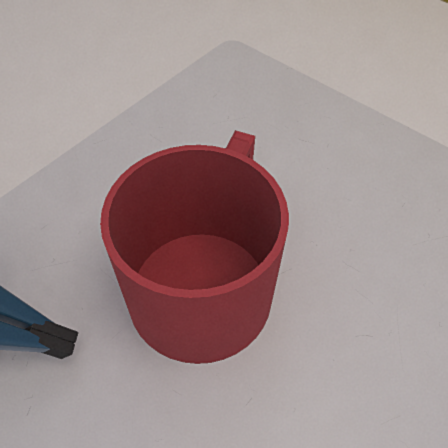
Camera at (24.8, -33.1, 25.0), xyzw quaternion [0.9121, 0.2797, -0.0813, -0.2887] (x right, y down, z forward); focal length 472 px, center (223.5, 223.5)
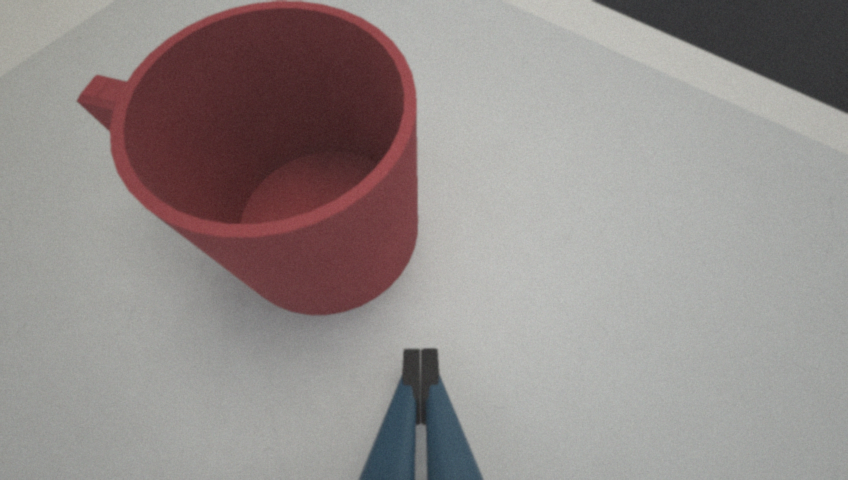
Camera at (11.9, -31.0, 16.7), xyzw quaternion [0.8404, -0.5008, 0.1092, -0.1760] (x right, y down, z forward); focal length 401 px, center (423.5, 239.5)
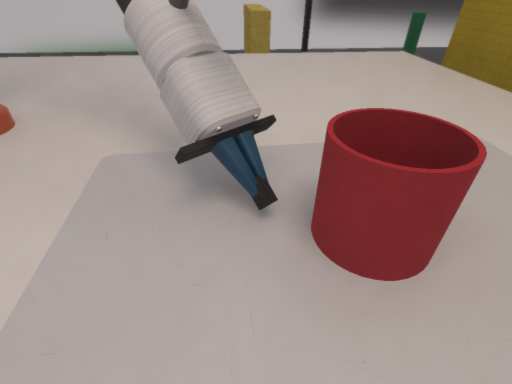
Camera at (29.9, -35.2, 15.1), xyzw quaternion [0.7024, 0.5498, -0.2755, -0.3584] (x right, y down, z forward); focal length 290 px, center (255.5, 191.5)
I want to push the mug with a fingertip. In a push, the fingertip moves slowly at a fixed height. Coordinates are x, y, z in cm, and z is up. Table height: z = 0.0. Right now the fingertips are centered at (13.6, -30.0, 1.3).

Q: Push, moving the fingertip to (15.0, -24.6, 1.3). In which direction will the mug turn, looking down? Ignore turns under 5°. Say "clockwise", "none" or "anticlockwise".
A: clockwise
